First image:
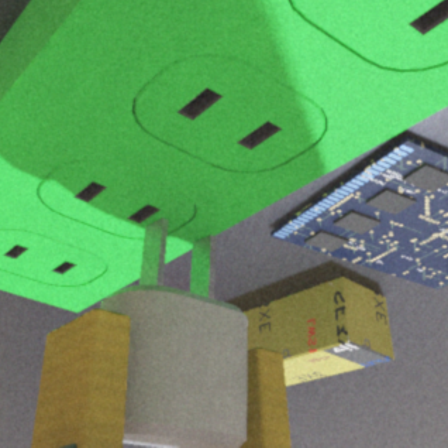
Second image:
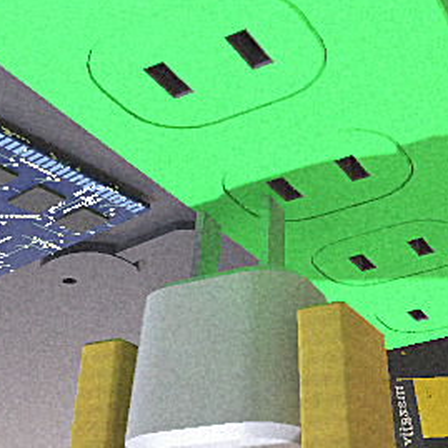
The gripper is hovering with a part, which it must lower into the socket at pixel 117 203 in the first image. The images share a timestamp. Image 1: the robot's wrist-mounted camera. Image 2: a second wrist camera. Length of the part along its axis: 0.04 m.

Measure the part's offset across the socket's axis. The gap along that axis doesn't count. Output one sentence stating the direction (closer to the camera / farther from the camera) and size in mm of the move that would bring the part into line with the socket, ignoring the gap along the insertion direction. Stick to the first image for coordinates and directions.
Move it 7.0 mm closer to the camera.

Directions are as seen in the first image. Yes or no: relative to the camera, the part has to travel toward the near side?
Yes

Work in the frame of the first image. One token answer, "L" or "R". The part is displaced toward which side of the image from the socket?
R

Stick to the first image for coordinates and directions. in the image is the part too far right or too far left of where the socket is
too far right

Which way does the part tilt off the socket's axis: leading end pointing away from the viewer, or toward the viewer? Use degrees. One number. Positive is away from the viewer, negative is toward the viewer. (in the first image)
-5

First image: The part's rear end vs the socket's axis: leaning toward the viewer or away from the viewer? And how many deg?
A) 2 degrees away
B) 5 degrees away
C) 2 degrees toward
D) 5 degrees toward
B

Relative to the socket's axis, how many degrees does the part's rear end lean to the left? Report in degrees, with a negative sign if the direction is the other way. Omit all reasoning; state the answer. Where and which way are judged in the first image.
-1
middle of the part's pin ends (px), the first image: [181, 230]
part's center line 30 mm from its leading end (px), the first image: [170, 383]
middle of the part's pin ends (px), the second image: [241, 210]
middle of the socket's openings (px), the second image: [318, 179]
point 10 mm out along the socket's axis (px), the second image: [324, 233]
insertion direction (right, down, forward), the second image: [-0.06, -0.76, 0.64]
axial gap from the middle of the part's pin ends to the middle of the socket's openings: 0.8 mm
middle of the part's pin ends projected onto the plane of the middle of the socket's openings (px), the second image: [240, 206]
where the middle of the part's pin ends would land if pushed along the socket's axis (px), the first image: [181, 226]

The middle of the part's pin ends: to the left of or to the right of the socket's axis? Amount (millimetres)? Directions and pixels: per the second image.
left, 13.7 mm

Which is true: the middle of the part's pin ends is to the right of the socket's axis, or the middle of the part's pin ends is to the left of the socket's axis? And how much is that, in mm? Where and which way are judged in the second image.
left, 13.7 mm
